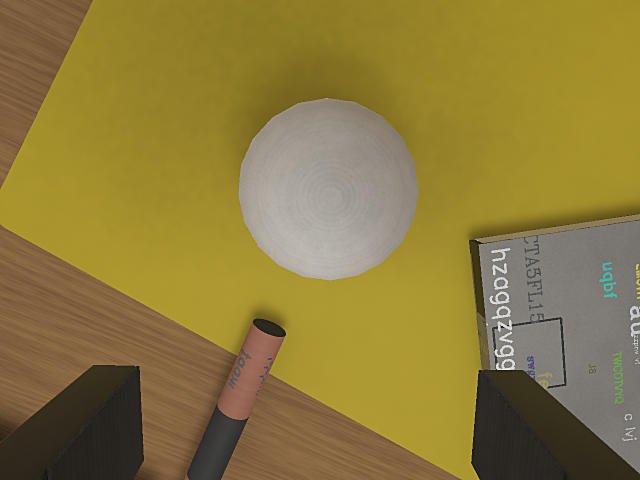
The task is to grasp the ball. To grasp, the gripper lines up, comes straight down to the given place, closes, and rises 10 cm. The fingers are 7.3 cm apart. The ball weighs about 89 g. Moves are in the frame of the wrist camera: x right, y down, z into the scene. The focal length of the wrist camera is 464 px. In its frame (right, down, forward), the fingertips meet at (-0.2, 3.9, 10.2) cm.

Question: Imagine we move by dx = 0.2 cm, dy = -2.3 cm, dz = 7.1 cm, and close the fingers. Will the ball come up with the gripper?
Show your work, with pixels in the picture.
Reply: Open fingertips: (219, 279) and (415, 282)
Their height above the table: 3.8 cm
Way in: clear.
The fingers overlap it by 1.9 cm from their tips.
They meet a corner or a slope.
That's too steep for friction to hold.
Answer: No

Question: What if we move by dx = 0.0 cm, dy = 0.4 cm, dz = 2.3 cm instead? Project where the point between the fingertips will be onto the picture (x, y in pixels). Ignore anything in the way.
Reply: (311, 399)

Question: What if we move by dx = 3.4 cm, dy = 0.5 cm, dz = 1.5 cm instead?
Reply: (444, 415)

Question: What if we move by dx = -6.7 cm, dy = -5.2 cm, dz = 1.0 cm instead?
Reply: (30, 185)

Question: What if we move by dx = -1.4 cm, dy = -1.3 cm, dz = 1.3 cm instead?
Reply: (252, 341)

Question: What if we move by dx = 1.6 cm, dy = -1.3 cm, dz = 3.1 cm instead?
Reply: (367, 329)

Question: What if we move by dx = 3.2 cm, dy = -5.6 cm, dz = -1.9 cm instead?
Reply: (483, 140)
